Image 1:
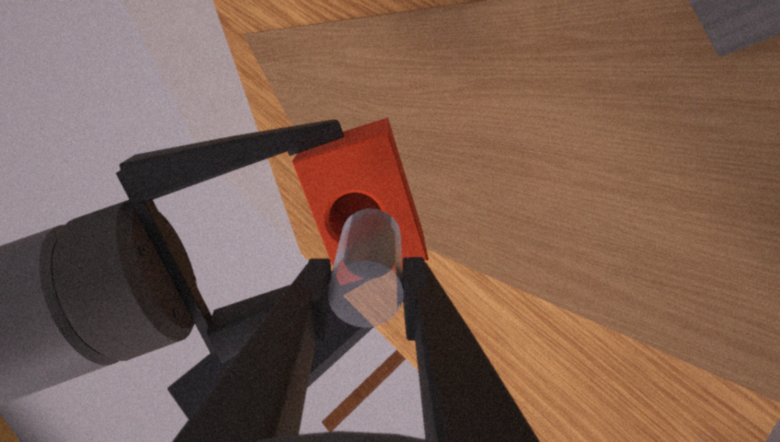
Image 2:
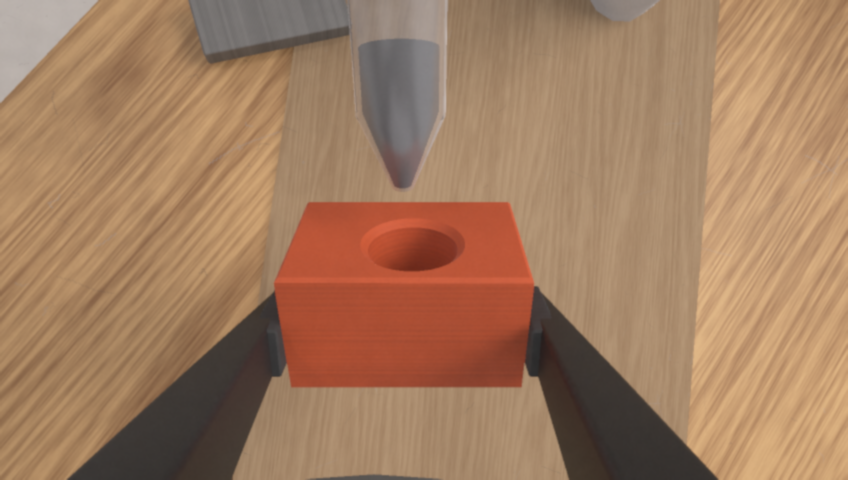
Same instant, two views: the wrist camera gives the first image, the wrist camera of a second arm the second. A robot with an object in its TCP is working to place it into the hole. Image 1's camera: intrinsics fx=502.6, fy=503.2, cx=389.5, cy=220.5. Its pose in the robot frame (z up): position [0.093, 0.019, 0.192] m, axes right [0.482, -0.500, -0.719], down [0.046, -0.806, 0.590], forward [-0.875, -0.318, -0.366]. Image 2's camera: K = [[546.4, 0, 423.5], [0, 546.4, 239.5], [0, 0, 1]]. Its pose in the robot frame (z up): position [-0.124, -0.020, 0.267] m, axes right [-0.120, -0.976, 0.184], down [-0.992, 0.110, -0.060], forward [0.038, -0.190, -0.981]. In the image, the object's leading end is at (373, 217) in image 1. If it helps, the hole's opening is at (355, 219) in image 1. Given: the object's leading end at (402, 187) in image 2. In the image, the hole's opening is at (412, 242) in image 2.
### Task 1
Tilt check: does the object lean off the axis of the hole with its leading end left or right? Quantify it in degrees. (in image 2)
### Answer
0°
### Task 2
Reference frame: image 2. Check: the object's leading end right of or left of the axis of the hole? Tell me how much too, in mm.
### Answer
3 mm left
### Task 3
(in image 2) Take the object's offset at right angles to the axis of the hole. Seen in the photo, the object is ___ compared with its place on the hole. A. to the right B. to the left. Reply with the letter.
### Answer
B
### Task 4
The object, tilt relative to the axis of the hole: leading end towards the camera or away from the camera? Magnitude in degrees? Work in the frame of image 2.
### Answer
1° away
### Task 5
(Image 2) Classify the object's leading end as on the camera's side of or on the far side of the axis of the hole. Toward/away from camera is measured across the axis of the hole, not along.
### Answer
Far side
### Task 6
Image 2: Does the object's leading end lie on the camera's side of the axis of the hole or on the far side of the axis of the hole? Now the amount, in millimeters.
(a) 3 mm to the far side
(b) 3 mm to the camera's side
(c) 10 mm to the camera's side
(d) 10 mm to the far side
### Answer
d
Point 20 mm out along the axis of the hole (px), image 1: (353, 236)
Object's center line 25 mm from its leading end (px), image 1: (370, 240)
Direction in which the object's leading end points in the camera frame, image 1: [0.00, -0.36, 0.93]
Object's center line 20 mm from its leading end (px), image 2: (400, 118)
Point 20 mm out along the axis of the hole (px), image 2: (411, 176)
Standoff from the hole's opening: 12 mm
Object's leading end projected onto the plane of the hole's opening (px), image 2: (403, 225)
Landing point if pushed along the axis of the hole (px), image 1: (373, 208)
